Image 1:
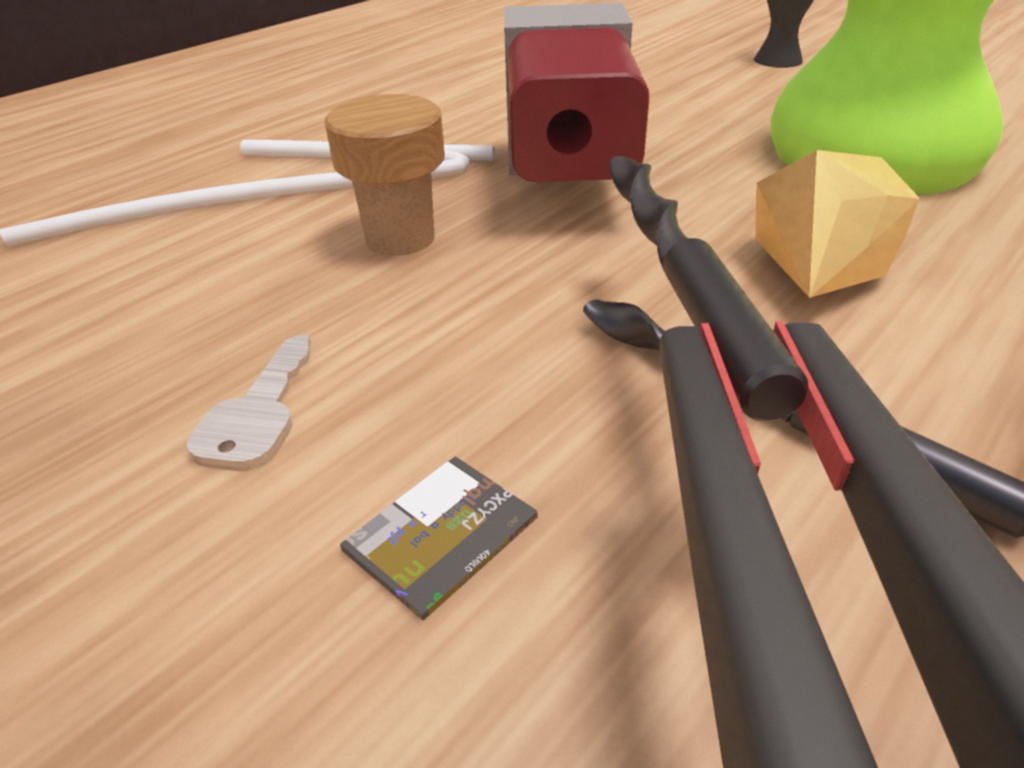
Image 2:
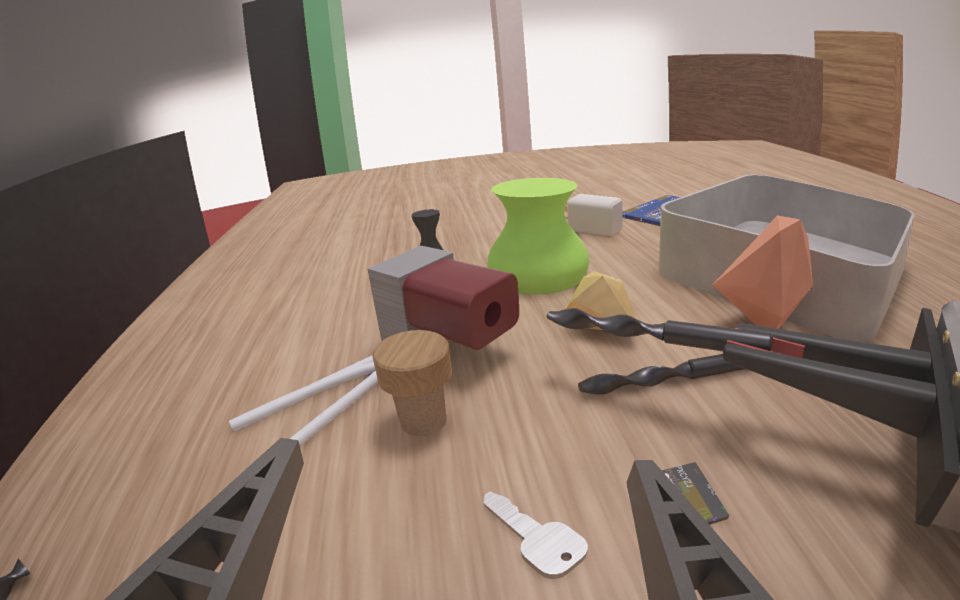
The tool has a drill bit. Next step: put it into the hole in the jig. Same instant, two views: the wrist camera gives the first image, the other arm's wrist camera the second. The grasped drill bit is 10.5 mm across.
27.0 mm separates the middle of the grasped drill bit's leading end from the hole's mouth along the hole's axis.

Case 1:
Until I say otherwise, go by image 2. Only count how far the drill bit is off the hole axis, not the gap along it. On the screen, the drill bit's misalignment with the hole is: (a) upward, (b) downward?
(a) upward

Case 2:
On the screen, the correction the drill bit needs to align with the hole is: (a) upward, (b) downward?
(b) downward

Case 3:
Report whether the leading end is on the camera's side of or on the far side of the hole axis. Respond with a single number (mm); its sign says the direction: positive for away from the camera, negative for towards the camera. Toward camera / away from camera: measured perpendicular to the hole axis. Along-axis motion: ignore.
+11.2

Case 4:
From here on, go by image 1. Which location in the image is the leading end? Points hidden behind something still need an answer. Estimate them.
x=627, y=167

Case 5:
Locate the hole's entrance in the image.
x=569, y=132

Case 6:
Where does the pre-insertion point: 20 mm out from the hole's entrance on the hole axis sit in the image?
x=574, y=159

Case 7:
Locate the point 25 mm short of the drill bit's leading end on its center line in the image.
x=648, y=199

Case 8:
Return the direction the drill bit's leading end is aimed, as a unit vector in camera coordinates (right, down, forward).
[-0.08, -0.56, 0.83]

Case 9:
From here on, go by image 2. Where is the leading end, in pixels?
x=551, y=315

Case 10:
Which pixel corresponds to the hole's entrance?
x=492, y=314

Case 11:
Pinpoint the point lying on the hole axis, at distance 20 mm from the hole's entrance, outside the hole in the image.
x=524, y=323

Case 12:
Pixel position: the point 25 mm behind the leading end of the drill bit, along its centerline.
x=596, y=321

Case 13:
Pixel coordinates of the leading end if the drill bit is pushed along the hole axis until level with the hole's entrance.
x=508, y=303

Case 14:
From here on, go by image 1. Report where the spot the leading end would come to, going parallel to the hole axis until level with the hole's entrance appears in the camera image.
x=615, y=129
